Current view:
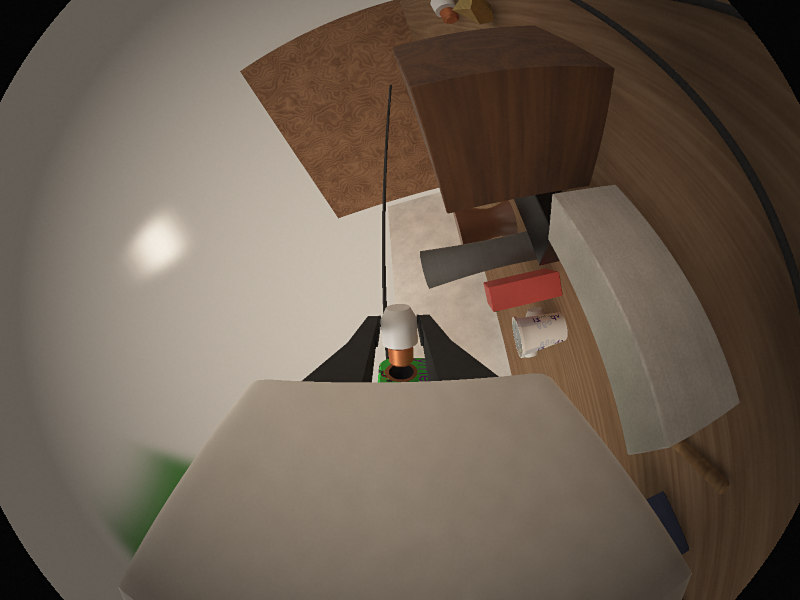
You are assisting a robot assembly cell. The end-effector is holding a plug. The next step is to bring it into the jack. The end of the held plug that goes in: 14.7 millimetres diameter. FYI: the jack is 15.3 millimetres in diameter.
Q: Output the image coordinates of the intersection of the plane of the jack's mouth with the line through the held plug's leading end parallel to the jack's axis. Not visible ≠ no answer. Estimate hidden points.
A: (401, 371)

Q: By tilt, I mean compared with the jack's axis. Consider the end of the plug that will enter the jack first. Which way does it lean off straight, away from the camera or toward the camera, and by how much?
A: Toward the camera, 8°

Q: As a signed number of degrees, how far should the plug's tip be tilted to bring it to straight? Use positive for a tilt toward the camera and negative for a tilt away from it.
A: -8°

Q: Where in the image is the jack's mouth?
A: (401, 371)

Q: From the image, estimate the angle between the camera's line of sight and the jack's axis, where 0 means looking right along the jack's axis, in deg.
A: 51°

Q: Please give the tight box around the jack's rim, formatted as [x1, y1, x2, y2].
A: [388, 364, 413, 379]

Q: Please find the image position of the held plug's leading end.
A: (401, 362)

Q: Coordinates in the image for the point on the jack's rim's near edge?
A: (401, 379)

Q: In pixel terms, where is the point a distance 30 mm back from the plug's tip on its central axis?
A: (398, 315)

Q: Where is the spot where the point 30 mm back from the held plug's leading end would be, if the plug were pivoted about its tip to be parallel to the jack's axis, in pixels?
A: (400, 318)

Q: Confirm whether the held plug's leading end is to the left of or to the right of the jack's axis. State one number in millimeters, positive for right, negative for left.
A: 0

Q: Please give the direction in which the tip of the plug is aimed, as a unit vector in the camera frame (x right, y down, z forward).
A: [0.06, 0.96, 0.29]

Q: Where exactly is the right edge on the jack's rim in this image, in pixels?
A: (413, 371)

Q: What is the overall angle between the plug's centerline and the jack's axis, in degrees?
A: 9°
